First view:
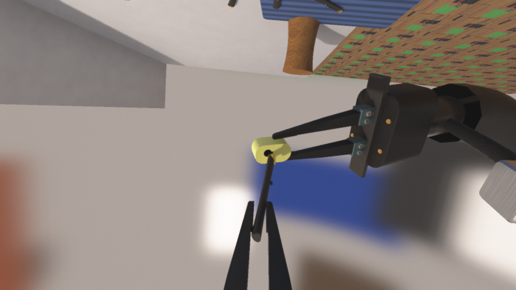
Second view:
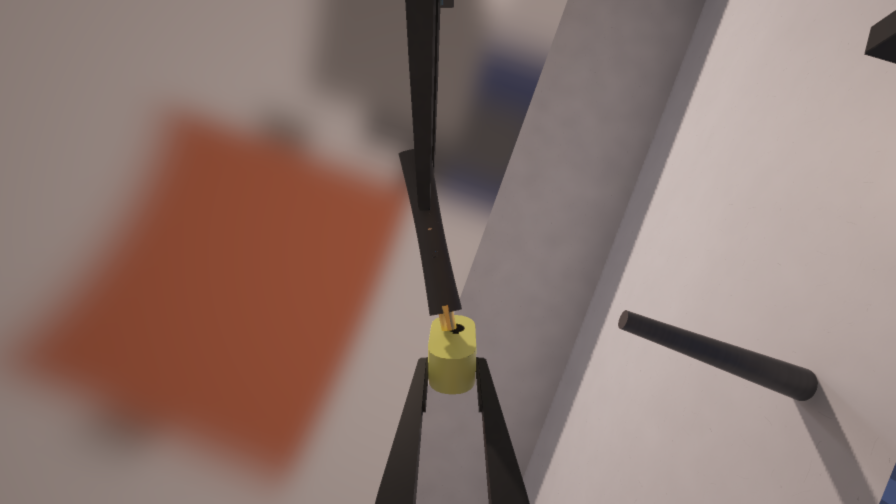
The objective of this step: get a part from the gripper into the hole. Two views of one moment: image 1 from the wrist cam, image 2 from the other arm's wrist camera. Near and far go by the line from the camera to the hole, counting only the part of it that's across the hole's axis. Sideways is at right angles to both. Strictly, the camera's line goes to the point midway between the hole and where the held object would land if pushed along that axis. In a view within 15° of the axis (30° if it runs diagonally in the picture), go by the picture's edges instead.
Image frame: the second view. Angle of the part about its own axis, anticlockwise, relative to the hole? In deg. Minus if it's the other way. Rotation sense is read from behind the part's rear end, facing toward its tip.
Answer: 8
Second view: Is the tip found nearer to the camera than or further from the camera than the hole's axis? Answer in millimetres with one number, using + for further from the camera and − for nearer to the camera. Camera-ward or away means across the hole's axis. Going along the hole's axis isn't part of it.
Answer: -3.4
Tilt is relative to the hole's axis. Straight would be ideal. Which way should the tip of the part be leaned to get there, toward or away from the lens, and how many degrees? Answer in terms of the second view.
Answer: Away from the lens, 23°
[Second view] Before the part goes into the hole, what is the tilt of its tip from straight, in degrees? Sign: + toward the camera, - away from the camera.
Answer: +23°
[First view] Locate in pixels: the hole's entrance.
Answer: [267, 153]
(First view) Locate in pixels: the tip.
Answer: [271, 156]
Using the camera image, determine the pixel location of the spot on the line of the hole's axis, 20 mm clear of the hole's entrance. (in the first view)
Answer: [274, 165]
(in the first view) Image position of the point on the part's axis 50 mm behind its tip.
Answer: [262, 202]
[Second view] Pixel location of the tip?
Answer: [449, 329]
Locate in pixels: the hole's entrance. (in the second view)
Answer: [455, 328]
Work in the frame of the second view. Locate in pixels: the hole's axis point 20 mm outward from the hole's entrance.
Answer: [456, 284]
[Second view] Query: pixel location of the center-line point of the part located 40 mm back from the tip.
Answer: [430, 234]
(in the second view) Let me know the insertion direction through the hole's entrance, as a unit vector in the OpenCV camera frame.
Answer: [0.00, 0.94, 0.34]
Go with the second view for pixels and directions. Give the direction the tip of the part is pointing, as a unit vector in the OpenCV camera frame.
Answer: [0.19, 0.98, -0.06]
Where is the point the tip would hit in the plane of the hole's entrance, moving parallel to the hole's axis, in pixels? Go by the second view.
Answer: [449, 332]
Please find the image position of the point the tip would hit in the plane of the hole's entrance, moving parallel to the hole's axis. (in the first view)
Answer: [271, 155]
